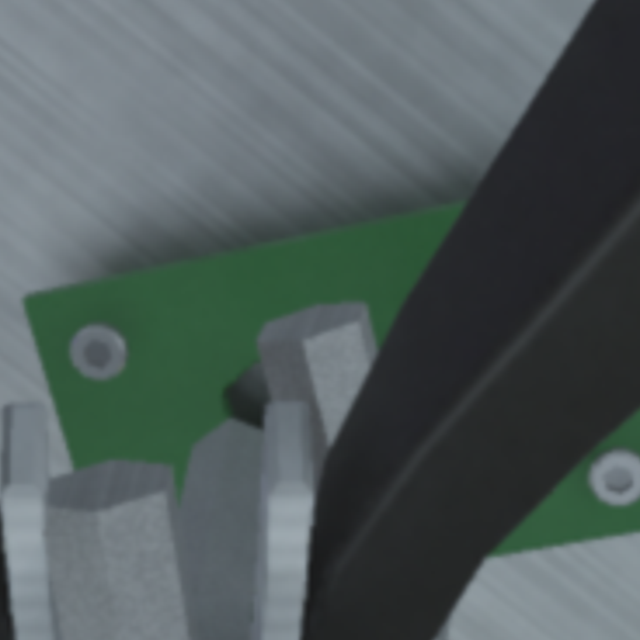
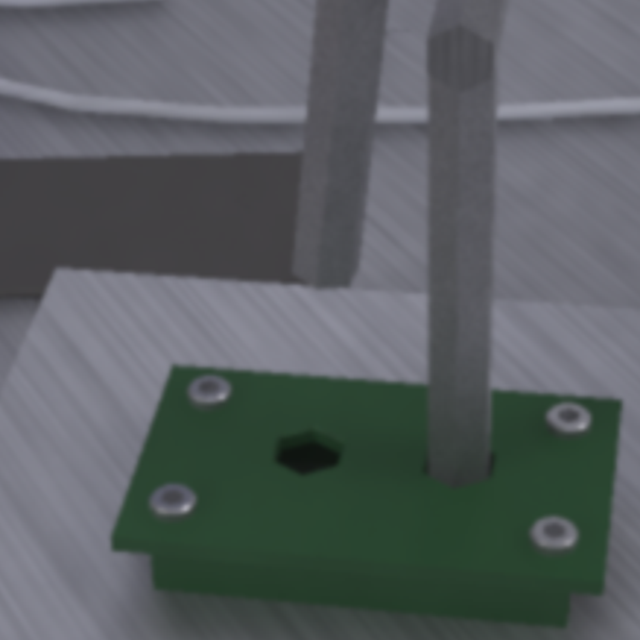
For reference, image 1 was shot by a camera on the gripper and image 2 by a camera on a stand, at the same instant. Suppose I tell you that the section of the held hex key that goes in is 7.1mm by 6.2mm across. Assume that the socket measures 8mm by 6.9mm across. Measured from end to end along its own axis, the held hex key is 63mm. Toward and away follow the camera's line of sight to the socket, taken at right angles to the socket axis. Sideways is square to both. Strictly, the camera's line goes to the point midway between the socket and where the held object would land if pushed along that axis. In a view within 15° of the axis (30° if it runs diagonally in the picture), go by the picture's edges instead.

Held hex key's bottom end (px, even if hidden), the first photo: (237, 460)
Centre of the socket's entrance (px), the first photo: (267, 407)
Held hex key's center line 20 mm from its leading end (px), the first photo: (220, 564)
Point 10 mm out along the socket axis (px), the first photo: (247, 450)
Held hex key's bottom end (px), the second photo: (325, 273)
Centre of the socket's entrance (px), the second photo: (308, 450)
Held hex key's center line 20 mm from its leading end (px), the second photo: (342, 107)
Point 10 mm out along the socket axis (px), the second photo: (305, 375)
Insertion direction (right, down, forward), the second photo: [0.04, 0.79, 0.61]
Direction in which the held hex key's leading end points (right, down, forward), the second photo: [-0.06, 0.77, 0.63]
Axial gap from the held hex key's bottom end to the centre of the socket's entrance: 21.1 mm
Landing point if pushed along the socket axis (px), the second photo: (330, 434)
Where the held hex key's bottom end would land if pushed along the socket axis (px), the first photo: (280, 369)
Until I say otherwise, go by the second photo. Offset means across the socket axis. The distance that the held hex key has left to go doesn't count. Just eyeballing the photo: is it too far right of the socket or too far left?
It's too far right.
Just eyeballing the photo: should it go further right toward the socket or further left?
It should go further left.
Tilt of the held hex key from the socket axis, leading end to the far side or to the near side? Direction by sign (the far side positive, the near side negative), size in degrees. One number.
+2
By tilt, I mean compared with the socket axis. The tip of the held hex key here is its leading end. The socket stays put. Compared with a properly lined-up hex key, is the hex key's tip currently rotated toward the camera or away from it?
The tip is rotated 2° away from the camera.
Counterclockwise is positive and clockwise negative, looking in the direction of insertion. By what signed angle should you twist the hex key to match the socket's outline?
+7°
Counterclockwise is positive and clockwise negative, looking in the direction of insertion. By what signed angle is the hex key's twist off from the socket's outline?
-7°
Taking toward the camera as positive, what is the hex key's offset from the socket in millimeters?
-2.6 mm
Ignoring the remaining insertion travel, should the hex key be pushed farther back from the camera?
No.
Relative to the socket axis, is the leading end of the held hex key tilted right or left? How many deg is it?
6 deg left
